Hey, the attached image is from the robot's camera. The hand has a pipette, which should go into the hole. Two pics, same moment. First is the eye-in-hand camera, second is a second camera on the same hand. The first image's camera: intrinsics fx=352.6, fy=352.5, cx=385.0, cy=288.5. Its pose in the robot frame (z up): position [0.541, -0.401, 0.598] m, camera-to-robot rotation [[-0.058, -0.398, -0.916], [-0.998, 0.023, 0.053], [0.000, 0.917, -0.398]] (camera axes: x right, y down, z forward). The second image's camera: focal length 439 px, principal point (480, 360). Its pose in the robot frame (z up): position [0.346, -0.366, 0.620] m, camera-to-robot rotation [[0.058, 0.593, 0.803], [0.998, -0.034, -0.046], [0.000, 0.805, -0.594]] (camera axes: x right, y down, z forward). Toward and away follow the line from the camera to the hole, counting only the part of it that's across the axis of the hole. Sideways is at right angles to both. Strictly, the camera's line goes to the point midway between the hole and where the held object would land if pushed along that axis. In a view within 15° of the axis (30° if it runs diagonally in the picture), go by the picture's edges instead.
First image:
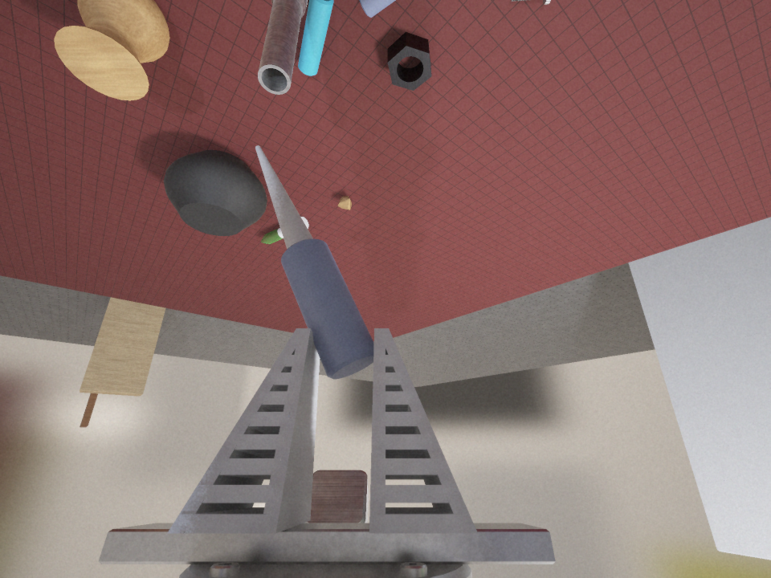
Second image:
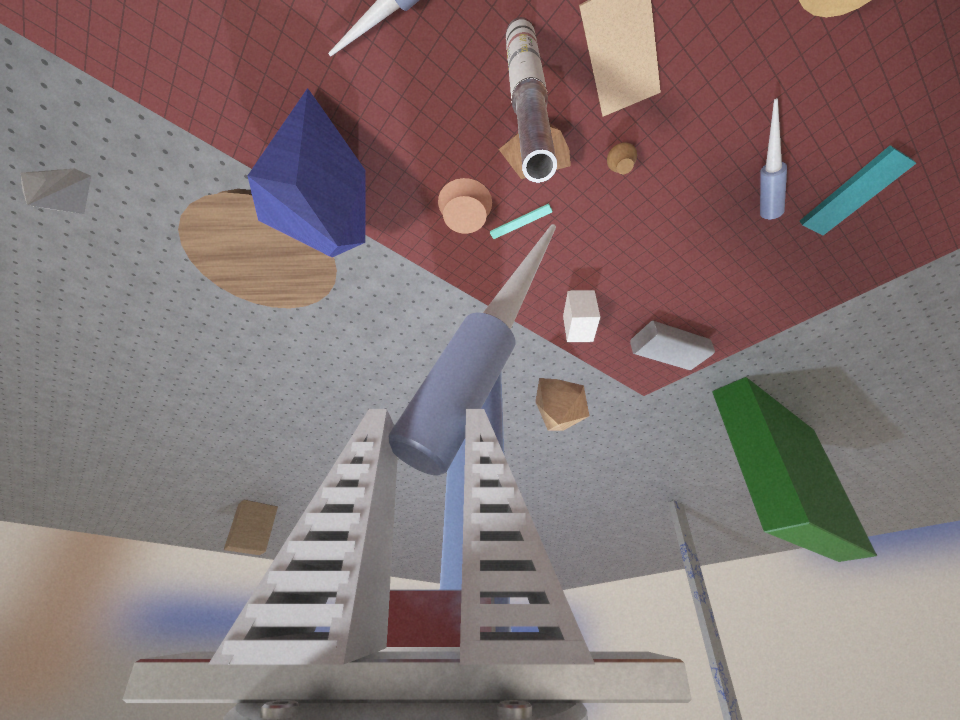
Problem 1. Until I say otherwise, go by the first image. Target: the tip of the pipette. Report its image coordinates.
(257, 147)
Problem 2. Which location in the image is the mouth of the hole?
(274, 80)
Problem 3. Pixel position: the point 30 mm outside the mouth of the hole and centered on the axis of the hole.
(264, 132)
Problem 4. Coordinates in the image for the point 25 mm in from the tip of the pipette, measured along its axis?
(278, 194)
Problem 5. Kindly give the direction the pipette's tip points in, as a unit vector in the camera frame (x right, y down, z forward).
[-0.43, -0.82, 0.37]
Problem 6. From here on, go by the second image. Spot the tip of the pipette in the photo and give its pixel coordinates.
(553, 226)
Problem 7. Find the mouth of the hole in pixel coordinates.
(539, 166)
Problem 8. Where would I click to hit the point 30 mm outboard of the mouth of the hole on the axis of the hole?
(546, 212)
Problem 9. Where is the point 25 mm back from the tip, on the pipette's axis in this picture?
(525, 272)
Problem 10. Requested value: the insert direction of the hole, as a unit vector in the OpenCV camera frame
[0.00, -0.80, 0.59]
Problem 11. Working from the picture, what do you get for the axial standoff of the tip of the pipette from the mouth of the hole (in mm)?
38.1
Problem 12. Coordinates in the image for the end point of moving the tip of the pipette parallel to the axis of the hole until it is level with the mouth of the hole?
(543, 166)
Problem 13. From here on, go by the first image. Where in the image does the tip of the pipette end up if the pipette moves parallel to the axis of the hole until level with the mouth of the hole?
(270, 80)
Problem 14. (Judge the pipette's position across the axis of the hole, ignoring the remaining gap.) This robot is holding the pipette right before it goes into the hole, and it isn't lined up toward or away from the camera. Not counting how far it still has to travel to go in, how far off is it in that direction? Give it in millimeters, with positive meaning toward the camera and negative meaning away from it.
-0.7 mm
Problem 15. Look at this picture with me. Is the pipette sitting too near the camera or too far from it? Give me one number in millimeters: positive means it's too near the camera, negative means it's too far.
-0.7 mm
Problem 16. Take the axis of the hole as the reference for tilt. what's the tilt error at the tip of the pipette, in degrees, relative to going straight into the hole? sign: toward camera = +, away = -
-12°
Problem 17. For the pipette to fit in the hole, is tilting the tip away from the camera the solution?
No
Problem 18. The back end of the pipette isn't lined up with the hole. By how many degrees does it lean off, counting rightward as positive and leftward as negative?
+23°
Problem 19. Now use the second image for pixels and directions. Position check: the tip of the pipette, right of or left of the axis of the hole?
Right
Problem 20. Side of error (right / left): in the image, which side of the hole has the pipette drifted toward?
Right
